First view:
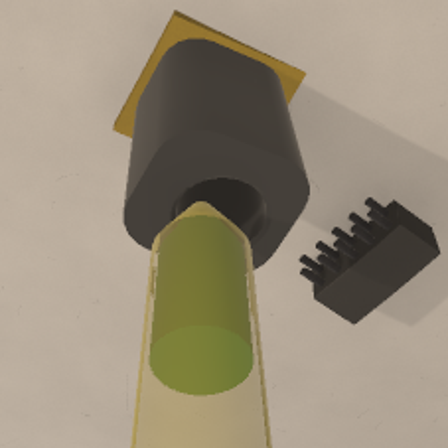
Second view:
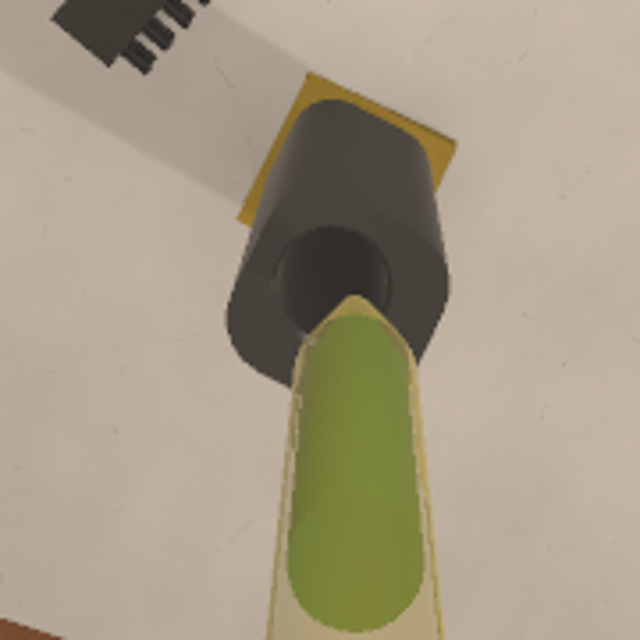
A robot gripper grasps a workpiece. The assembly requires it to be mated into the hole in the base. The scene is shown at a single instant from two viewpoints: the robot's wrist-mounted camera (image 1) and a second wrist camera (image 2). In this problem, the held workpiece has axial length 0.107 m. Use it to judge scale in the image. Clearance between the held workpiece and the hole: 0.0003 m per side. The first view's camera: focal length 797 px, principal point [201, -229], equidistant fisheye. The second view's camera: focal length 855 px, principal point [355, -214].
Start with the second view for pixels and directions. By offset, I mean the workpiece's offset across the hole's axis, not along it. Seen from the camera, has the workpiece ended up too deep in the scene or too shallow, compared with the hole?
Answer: Too deep
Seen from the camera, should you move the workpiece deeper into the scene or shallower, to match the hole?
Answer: Shallower
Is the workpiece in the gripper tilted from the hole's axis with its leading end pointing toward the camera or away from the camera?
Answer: toward
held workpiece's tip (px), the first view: [201, 210]
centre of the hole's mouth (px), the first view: [221, 217]
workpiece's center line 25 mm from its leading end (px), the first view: [201, 265]
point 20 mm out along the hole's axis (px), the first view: [225, 263]
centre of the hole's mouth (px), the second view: [331, 285]
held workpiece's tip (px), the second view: [355, 308]
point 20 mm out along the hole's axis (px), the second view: [326, 341]
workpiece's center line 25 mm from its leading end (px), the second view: [355, 393]
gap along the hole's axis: 2.0 mm
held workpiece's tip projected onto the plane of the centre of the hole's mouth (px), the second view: [355, 303]
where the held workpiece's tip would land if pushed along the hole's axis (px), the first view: [201, 206]
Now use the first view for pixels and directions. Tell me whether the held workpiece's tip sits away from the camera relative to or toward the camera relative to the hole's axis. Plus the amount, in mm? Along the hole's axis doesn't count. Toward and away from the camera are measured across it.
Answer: 3.9 mm toward
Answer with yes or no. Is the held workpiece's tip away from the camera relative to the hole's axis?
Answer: no
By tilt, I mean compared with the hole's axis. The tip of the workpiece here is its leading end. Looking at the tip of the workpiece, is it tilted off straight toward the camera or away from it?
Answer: Away
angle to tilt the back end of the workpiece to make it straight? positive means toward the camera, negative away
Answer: -3°
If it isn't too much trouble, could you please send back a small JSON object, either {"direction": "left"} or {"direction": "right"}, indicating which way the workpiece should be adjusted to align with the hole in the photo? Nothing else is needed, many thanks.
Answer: {"direction": "right"}
